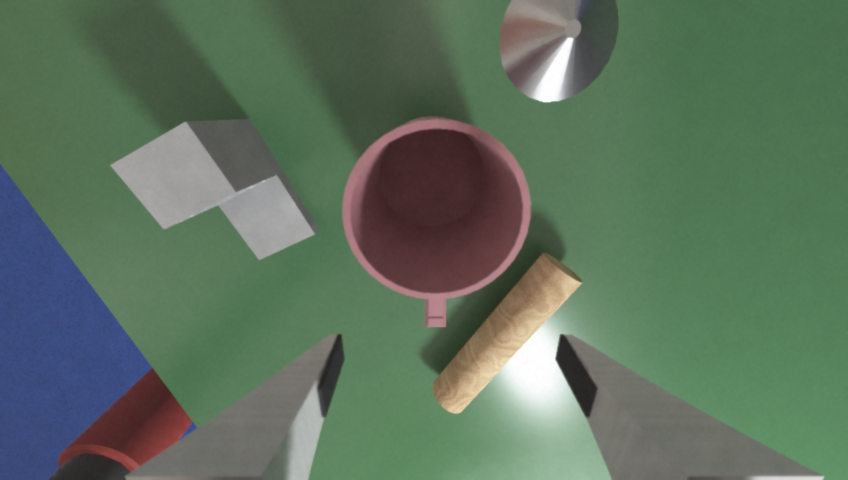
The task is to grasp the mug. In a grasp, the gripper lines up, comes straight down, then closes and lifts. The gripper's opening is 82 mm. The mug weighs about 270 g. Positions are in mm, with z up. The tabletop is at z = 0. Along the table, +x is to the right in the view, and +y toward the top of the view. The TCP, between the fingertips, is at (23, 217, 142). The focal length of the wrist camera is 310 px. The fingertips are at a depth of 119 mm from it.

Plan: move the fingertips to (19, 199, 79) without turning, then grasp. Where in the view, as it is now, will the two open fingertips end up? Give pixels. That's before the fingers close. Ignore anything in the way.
(365, 295) and (503, 295)

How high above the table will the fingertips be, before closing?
79 mm

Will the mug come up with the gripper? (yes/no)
yes

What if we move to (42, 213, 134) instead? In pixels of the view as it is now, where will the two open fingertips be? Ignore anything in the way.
(397, 339) and (595, 339)

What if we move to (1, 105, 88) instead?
(346, 420) and (466, 420)

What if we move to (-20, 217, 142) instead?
(232, 346) and (445, 346)

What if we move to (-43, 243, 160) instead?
(103, 316) and (377, 316)
